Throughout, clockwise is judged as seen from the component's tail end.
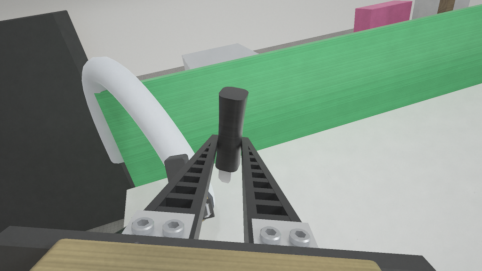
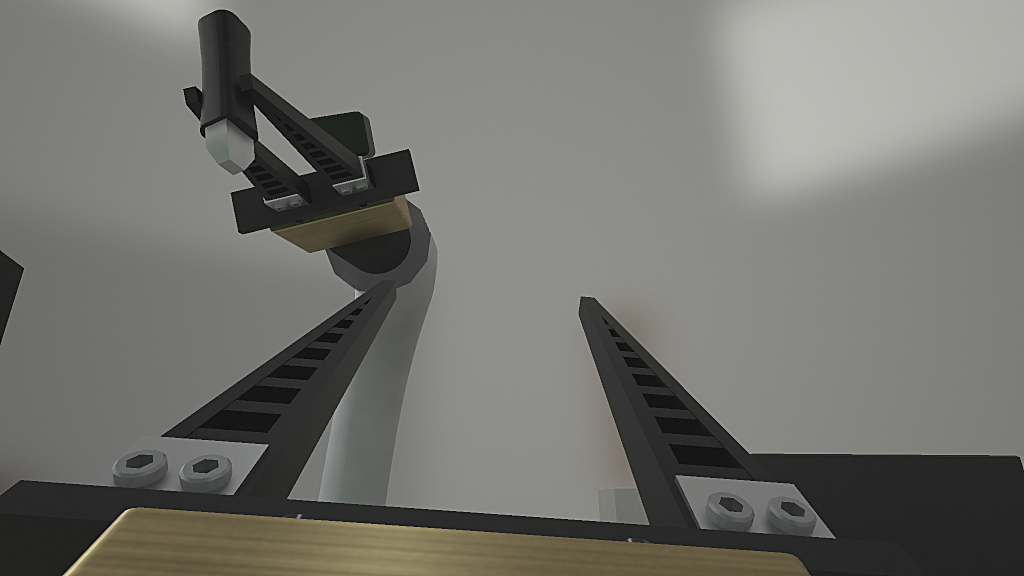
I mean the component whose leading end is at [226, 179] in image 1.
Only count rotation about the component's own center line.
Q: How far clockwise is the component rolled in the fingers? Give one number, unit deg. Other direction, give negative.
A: +13.3
